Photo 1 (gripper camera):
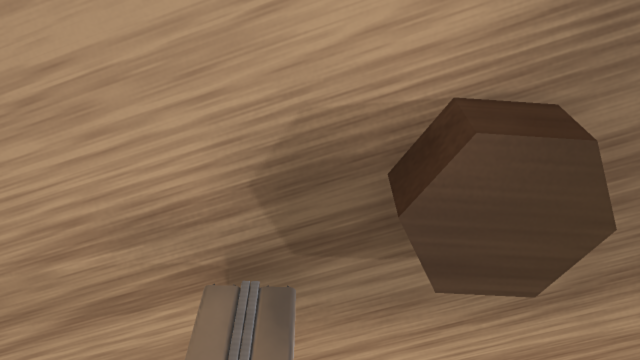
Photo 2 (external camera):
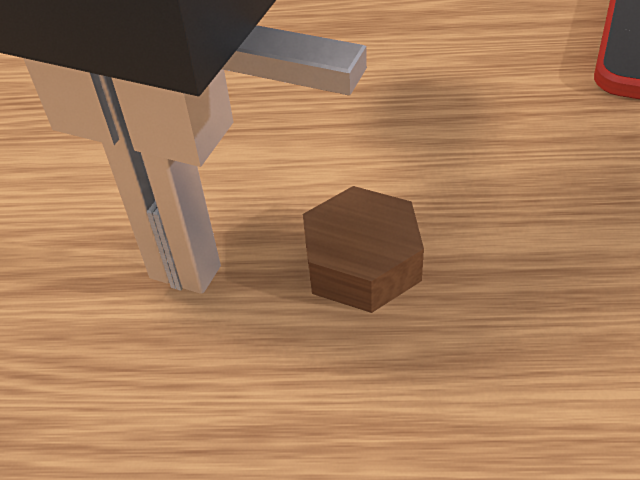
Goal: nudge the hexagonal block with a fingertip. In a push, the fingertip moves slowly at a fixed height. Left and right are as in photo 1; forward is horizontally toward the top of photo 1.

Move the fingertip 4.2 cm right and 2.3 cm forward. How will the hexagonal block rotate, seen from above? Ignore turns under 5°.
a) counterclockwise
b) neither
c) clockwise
b
